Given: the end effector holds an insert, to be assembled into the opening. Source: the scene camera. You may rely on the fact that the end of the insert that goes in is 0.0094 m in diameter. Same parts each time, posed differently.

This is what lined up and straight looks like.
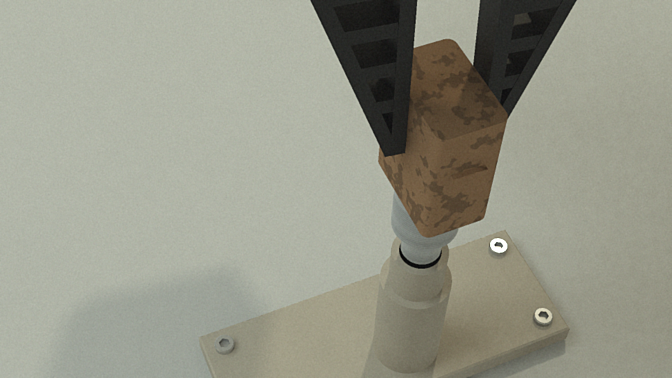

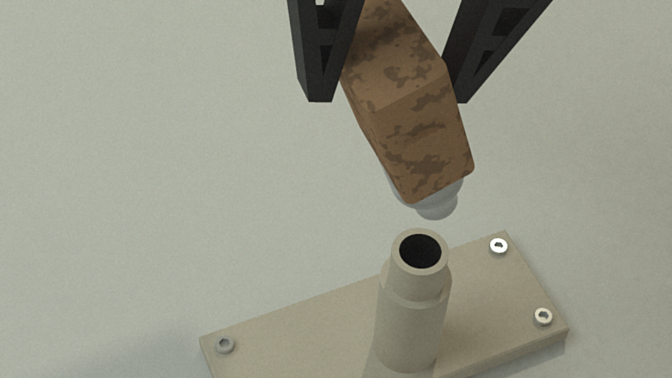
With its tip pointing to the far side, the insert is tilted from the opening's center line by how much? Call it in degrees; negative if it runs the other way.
10

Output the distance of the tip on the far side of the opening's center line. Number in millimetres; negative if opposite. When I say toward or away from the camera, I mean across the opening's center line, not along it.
-3.7
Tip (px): [436, 202]
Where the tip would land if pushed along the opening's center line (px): [425, 265]
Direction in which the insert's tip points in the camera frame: [0.26, 0.51, 0.82]
